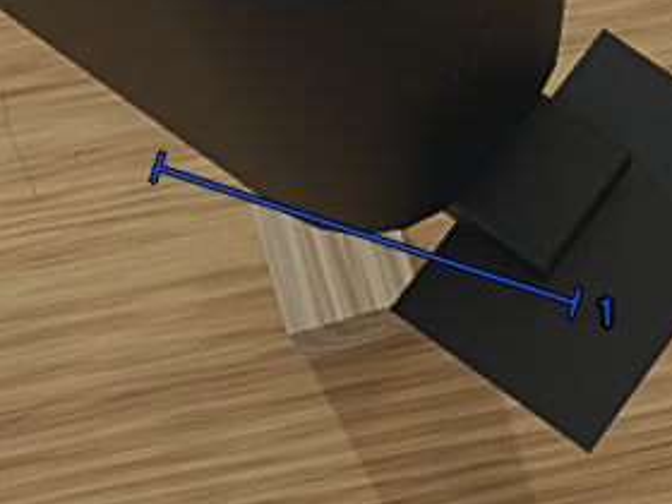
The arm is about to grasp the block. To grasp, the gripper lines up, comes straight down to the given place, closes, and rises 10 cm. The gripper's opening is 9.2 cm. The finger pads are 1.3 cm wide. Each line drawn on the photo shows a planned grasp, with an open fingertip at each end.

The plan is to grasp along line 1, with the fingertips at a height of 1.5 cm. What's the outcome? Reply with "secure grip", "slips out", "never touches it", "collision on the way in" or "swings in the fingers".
secure grip
